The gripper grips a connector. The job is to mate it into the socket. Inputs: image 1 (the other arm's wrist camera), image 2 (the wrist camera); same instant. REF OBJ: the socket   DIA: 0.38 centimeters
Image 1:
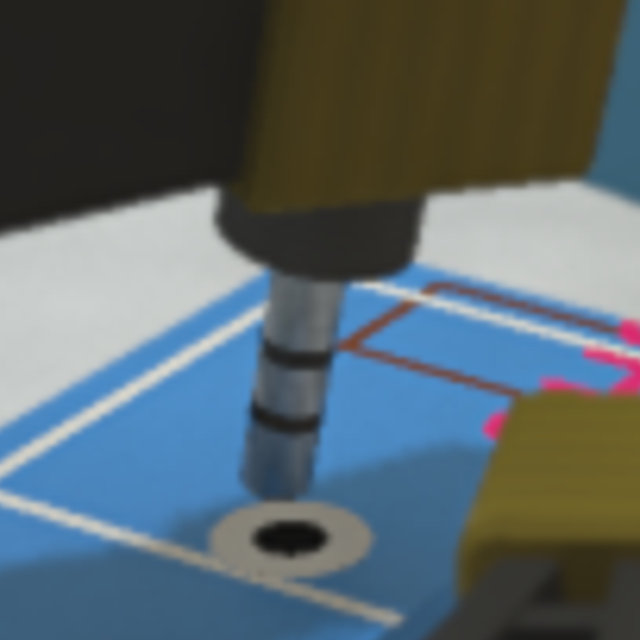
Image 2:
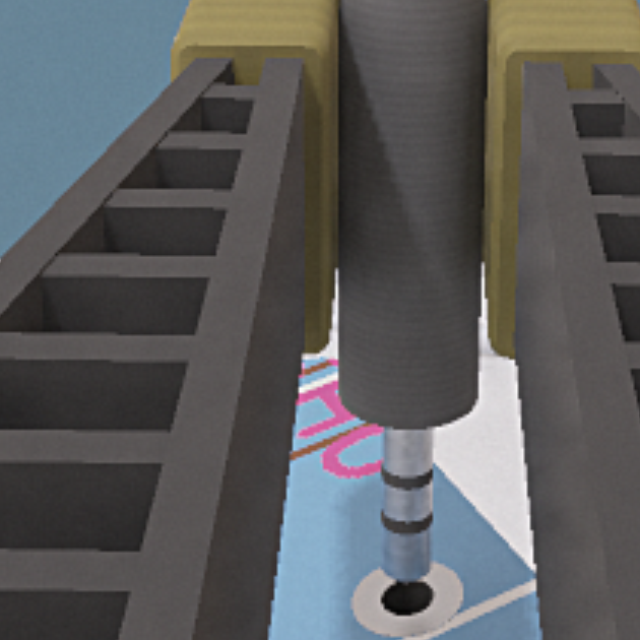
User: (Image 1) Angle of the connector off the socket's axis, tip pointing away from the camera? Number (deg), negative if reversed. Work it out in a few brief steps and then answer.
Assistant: If it were straight, the connector would be seen about 62° from end-on
It's seen about 59° from end-on
Its back end leans 62 - 59 = 3° towards the camera, so its tip points away from the camera
Final answer: 3
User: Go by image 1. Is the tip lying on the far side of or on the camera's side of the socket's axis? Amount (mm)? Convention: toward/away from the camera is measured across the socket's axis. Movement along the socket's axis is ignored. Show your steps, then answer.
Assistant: Image 1: tip at (273, 489), socket at (291, 539)
Image 2: tip at (405, 572), socket at (407, 597)
Let g be the gap along the axis, d the offset away from image 1's camera, and s the offset to the right in image 1
s ≈ -0.8 mm
In image 1 it looks 2.4 mm out along the axis: 0.88 g + 0.48 d = 2.4
In image 2 it looks 0.2 mm across the axis (right is positive): -0.82 d + 0.57 s = 0.2
Solving: g = 3.2 mm, d = -0.8 mm
Final answer: 0.8 mm to the camera's side
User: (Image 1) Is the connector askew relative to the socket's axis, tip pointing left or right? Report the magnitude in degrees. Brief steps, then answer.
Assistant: Tip at (273, 489)
10 mm back along its center line: (303, 309)
If it were straight, that would be at (269, 301)
The difference has a component of 34.0 px right
At about 21.59 px/mm, that's 34.0 / 21.59 = 1.6 mm
Its back end leans asin(1.6 / 10) = 9° that way, so its tip points left
Final answer: 9° left
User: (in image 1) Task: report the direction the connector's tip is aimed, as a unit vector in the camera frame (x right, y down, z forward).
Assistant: [-0.23, 0.83, 0.51]
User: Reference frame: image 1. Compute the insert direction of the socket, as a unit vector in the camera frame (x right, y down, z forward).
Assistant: [-0.06, 0.87, 0.48]
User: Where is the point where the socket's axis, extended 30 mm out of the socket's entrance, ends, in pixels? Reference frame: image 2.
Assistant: (350, 233)
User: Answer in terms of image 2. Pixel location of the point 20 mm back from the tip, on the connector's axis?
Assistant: (409, 313)
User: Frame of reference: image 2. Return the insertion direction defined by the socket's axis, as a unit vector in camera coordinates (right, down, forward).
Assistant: [0.12, 0.90, 0.42]
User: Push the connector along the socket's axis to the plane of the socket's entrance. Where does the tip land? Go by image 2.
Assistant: (411, 607)
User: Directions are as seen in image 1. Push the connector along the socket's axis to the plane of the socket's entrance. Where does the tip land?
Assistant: (274, 546)
